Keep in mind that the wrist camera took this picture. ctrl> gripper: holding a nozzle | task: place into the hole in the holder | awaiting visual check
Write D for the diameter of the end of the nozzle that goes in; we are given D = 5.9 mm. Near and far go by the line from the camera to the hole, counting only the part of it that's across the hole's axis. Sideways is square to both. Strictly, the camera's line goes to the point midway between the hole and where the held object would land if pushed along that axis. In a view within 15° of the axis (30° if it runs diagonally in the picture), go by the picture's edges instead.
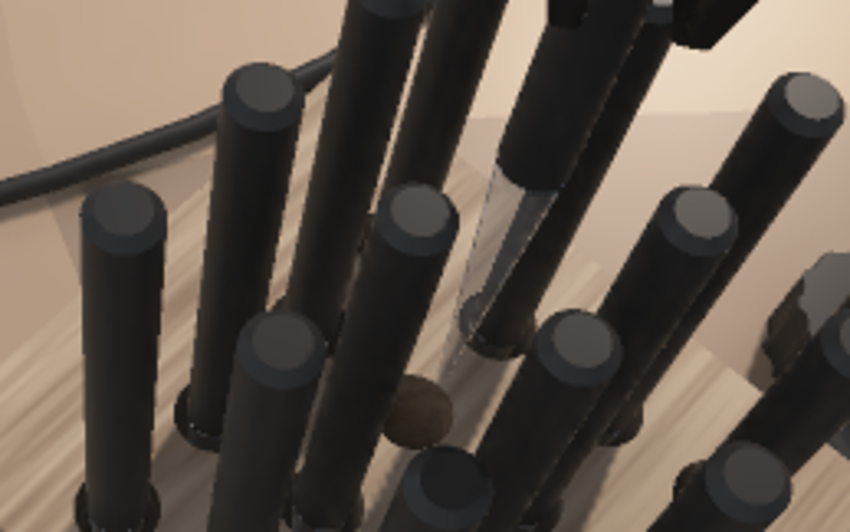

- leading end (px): x=443, y=372
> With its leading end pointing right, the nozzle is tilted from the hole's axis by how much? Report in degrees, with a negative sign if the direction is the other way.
0
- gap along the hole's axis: 10 mm
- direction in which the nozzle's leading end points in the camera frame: [-0.11, 0.38, 0.92]
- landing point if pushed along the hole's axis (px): x=424, y=417
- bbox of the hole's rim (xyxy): [371, 375, 453, 449]
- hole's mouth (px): x=412, y=411
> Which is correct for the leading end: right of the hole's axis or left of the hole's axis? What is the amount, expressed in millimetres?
right, 1 mm
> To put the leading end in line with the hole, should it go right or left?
left
